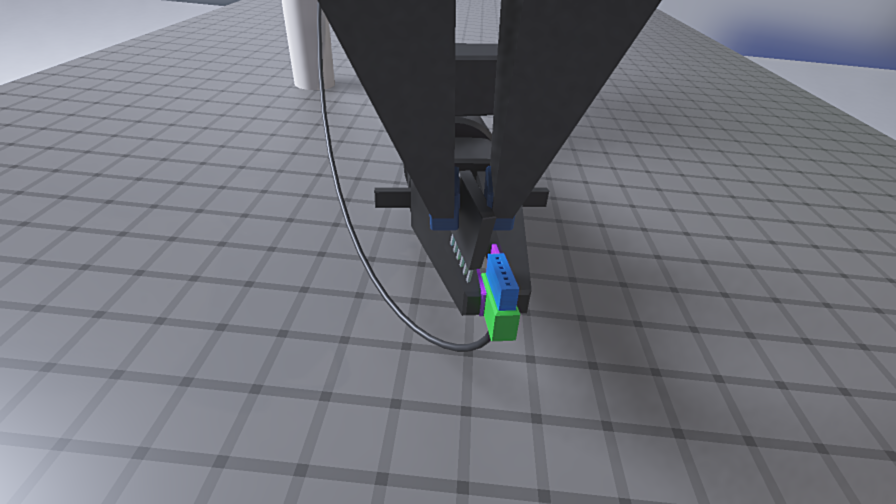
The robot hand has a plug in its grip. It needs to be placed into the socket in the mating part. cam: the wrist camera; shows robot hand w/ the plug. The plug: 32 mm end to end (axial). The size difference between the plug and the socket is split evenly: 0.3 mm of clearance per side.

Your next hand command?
Swing the plug's rear end 7° left and 16° away from the camera, pivoting on its leading end. Roll it 14° clockwise, as seen from its rear end. Shift the plug 15.9 mm right and 5.9 mm away from the camera. Then guide it straight in.
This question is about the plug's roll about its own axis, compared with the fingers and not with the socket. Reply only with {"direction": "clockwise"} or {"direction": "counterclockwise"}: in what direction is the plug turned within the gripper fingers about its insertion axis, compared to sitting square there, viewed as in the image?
{"direction": "counterclockwise"}
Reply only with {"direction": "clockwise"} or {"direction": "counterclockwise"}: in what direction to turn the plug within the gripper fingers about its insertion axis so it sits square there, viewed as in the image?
{"direction": "clockwise"}
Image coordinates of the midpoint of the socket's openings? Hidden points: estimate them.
(502, 270)
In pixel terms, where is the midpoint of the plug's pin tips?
(459, 261)
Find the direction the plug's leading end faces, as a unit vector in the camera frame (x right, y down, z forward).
[-0.13, 0.66, 0.74]
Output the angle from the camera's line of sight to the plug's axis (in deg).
41°
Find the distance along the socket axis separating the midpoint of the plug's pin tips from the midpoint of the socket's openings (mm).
5.4 mm
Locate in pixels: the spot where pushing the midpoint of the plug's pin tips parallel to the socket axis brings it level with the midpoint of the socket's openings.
(458, 274)
